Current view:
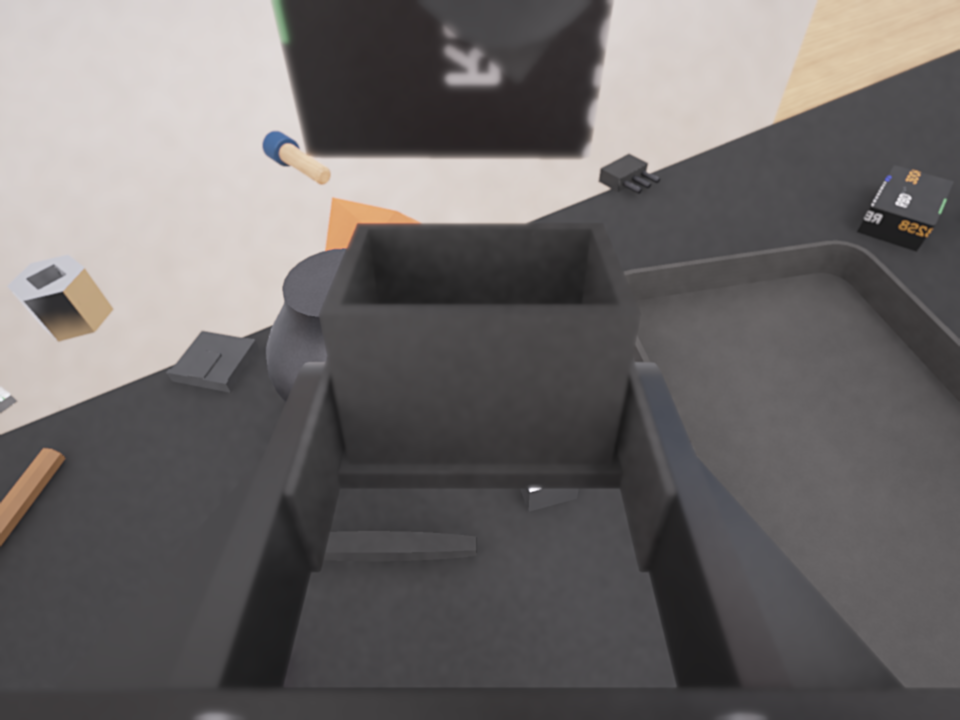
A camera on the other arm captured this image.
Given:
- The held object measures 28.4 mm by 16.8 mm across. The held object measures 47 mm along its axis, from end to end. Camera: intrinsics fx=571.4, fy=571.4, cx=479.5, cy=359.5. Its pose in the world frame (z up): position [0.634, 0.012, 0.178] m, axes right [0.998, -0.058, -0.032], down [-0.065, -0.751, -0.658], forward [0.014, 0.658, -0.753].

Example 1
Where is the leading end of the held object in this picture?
[451, 123]
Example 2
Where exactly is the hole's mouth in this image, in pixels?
[479, 262]
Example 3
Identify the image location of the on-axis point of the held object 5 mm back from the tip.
[449, 76]
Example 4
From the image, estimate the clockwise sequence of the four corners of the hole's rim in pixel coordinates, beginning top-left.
[368, 228], [591, 228], [619, 304], [340, 304]
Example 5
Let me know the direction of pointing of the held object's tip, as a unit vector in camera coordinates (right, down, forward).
[0.00, 0.68, 0.74]
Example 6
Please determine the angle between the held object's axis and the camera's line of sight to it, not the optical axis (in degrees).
65.1
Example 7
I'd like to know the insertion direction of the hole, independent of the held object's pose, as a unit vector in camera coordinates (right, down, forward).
[0.00, 0.80, 0.60]
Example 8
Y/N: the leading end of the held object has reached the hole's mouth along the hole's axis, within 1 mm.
No
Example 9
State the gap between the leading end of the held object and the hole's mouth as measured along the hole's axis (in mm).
18.3
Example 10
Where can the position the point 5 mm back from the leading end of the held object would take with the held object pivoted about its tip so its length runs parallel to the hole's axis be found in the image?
[449, 74]
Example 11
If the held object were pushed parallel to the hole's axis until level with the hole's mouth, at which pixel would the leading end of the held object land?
[455, 270]
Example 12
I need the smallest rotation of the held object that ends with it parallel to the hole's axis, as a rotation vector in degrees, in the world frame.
[-10, 0, 0]
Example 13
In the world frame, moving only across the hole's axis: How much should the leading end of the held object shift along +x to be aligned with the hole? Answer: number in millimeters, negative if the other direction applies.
+3.3
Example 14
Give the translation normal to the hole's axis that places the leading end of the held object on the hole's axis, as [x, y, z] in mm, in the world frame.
[3.3, 1.9, -0.5]
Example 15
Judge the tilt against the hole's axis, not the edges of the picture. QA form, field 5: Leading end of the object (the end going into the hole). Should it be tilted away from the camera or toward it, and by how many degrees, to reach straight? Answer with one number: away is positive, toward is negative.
-10.3°
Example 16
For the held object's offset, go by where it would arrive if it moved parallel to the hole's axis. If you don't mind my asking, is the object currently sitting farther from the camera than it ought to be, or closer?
closer
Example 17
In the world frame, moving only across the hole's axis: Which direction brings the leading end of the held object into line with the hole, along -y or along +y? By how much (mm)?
1.9 mm +y
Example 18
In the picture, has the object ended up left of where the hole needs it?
Yes
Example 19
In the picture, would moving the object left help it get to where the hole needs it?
No
